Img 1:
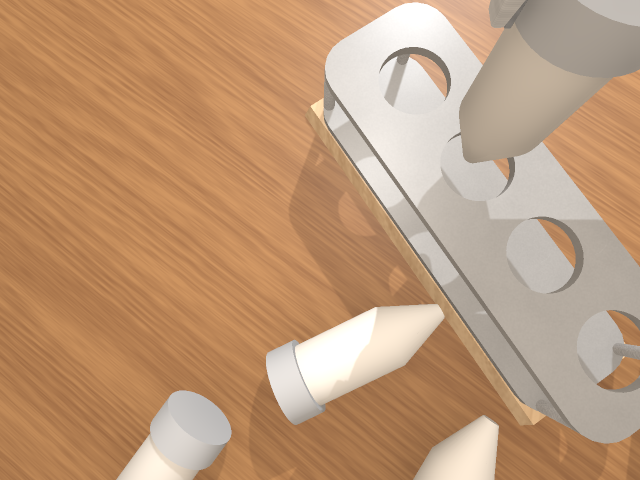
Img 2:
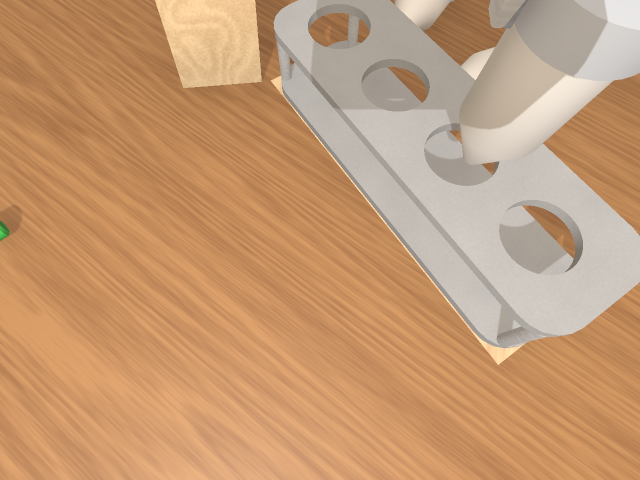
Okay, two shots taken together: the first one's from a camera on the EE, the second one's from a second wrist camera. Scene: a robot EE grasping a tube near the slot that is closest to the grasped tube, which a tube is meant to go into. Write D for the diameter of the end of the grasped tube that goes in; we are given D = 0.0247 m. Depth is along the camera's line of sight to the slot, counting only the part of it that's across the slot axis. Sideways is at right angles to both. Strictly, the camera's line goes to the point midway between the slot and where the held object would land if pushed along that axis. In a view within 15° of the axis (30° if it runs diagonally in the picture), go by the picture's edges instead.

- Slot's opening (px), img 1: (477, 164)
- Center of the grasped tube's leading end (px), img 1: (471, 155)
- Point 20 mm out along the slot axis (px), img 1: (506, 141)
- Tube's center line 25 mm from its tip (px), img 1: (506, 112)
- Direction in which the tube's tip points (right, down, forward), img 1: [0.00, 0.26, 0.97]
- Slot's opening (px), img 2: (461, 153)
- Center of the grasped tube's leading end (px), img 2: (472, 156)
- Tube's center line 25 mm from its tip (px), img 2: (507, 114)
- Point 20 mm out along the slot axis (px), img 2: (484, 114)
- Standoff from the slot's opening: 1.9 mm
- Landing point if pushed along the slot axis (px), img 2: (470, 159)
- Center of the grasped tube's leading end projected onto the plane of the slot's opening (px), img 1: (469, 157)
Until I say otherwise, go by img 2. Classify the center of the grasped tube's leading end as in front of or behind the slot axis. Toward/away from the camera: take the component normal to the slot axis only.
In front
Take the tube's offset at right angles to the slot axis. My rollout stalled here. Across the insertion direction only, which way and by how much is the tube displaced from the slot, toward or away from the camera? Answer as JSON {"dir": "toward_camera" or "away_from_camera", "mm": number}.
{"dir": "toward_camera", "mm": 0.8}
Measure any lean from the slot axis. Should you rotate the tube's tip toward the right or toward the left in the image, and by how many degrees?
Toward the right, 4.1°
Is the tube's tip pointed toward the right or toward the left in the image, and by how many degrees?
Toward the left, 4.1°
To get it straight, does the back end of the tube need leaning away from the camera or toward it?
Away from the camera
